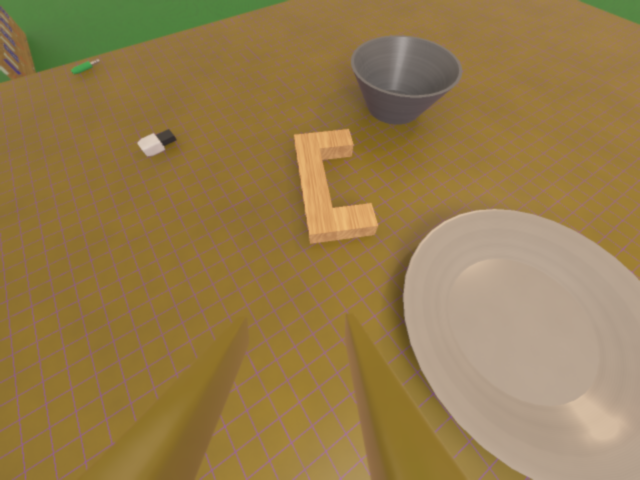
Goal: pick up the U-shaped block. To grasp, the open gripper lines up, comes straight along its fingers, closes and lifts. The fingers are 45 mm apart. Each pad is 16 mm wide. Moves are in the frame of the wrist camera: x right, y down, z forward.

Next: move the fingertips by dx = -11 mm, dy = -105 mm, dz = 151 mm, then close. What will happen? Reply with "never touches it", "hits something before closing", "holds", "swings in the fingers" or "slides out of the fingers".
hits something before closing
